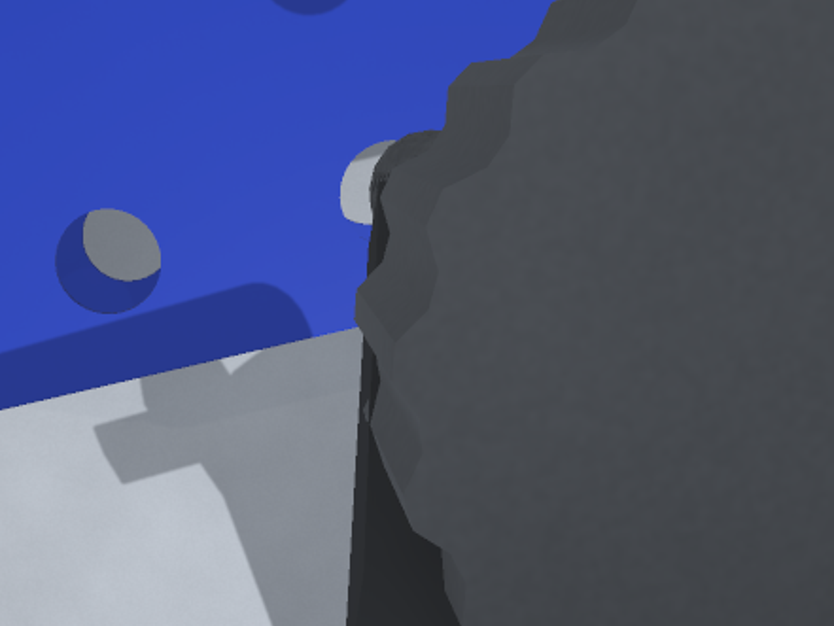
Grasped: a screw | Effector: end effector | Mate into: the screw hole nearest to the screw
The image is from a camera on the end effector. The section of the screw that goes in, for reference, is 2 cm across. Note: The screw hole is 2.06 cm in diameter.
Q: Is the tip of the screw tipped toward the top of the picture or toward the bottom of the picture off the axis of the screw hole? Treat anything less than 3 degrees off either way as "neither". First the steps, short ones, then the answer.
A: Tip at [431, 193]
50 mm back along its center line: [513, 231]
If it were straight, that would be at [505, 231]
The difference has a component of 0.4 px toward the bottom of the picture
At about 8.92 px/mm, that's 0.4 / 8.92 = 0.0 mm
Its back end leans asin(0.0 / 50) = 0° that way
So: neither
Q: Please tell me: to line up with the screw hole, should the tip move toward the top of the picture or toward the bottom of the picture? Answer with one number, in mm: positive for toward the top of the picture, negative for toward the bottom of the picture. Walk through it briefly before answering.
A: Tip at [431, 193], screw hole at [393, 194]
Gap along the axis ≈ 42.5 mm
Pushed straight in, it lands at [393, 174]
Its miss has a component of 20.2 px toward the top of the picture
Scale that way ≈ 5.24 px/mm
Offset = 20.2 / 5.24 = 3.9 mm
So: -3.9
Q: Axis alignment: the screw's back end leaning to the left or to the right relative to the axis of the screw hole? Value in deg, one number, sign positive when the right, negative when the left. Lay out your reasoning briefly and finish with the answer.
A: Tip at [431, 193]
50 mm back along its center line: [513, 231]
If it were straight, that would be at [505, 231]
The difference has a component of 8.1 px to the right
At about 8.96 px/mm, that's 8.1 / 8.96 = 0.9 mm
Its back end leans asin(0.9 / 50) = 1° that way, so its tip points to the left
So: 1
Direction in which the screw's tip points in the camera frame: [-0.02, -0.17, 0.99]
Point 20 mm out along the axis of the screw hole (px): [409, 204]
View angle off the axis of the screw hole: 9 degrees
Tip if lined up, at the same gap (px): [430, 217]
